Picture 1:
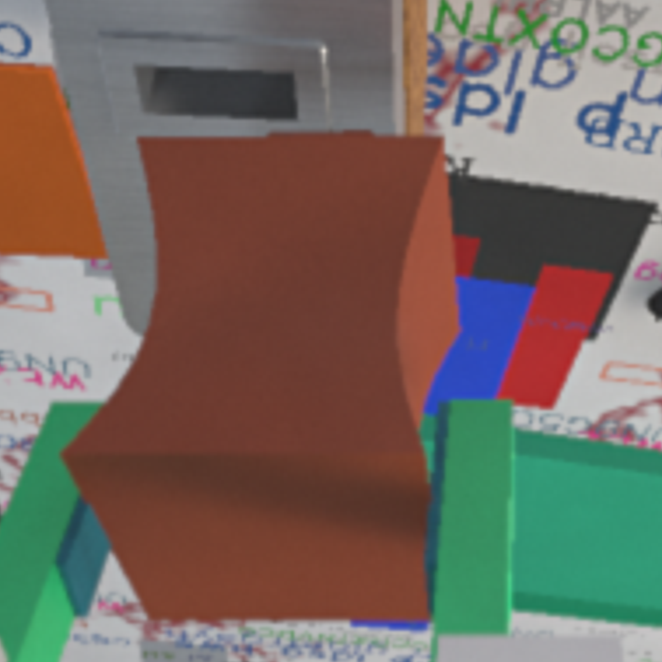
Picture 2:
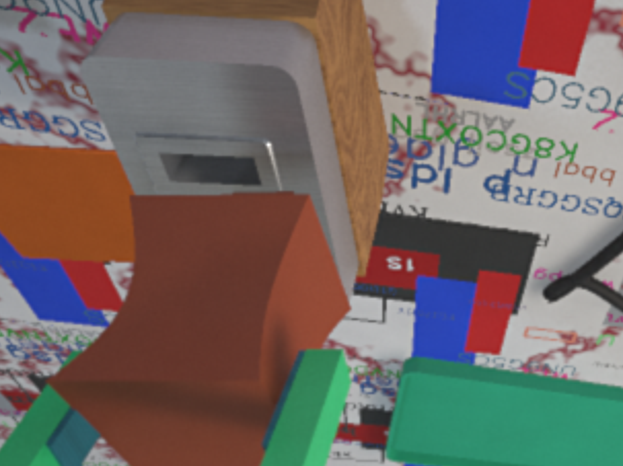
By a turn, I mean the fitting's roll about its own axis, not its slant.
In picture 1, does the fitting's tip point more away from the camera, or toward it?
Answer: Away
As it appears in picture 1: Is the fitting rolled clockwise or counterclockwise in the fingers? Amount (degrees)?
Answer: 0.0 degrees
